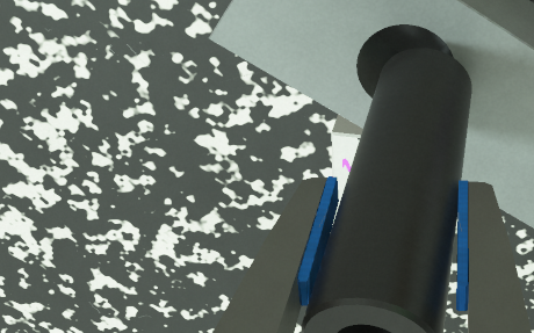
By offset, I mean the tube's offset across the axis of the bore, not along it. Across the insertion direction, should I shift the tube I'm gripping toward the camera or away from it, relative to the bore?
I should shift it toward the camera.
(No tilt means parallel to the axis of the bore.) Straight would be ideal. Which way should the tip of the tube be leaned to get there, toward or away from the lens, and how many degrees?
Away from the lens, 9°
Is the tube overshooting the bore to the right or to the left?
right
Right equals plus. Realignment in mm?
-4.7 mm
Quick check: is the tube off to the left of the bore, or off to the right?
It's off to the right.
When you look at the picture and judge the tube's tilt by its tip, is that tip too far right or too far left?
The tip is too far right.
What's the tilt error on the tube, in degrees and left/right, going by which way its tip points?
3° right
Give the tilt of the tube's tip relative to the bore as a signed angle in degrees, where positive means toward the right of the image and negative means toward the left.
+3°
